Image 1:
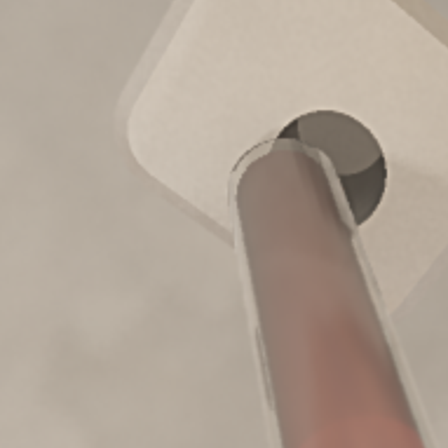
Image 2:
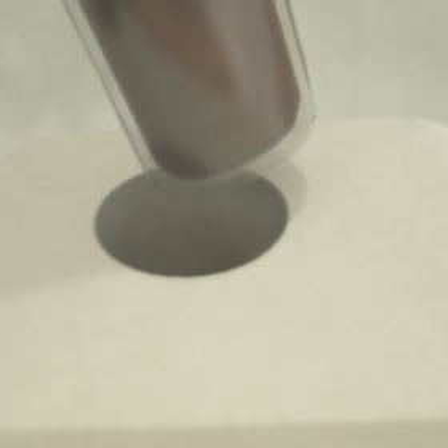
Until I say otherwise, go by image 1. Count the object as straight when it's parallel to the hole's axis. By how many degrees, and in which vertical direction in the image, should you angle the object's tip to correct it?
15° down
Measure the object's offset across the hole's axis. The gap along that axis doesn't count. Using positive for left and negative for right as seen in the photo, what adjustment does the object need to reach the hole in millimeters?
-4.6 mm
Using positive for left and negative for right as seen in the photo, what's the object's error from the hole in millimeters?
+4.6 mm
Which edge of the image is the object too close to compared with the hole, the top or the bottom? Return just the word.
bottom
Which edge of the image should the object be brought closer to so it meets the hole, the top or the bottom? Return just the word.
top
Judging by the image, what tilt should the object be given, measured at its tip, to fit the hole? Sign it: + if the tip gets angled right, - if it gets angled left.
12°
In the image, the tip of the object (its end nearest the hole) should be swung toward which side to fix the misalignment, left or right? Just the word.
right
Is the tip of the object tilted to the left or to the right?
The tip is tilted to the left.
